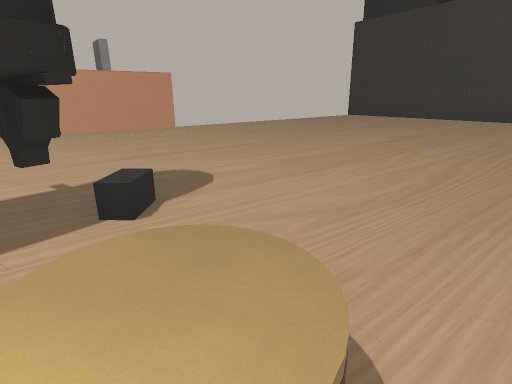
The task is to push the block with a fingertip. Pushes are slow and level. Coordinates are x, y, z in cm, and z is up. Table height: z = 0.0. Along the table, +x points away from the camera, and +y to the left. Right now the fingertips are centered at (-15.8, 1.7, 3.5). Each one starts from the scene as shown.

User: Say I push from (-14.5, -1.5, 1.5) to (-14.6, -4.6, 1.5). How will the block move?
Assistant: It slides, and turns clockwise by about 30° (seen from above).

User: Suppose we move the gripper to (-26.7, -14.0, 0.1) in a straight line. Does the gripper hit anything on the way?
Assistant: Yes

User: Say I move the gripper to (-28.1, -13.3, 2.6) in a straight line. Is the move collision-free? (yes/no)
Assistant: no

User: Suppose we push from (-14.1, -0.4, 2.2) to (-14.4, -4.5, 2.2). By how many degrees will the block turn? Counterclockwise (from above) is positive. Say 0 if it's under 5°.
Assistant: -37

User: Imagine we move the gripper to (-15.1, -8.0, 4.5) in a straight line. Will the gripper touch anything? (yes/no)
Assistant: no

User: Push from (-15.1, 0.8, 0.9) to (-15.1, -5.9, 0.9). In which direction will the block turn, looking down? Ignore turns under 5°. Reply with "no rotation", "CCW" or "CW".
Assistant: CW

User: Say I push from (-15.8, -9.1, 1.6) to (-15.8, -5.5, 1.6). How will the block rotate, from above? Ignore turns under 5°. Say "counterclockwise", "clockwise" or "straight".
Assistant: straight
